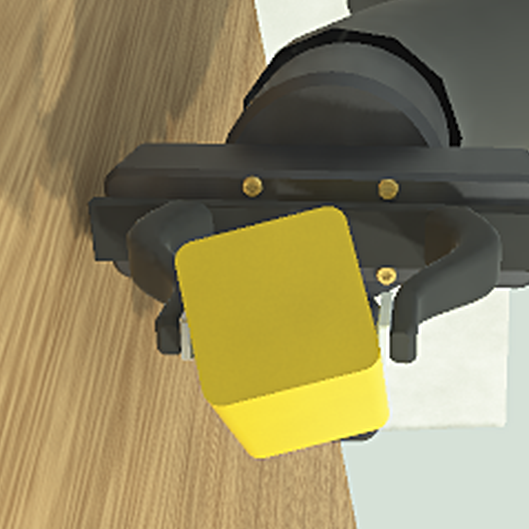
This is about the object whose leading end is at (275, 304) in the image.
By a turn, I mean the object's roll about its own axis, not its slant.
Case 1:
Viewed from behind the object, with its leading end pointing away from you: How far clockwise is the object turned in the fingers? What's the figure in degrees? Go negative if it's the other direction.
17
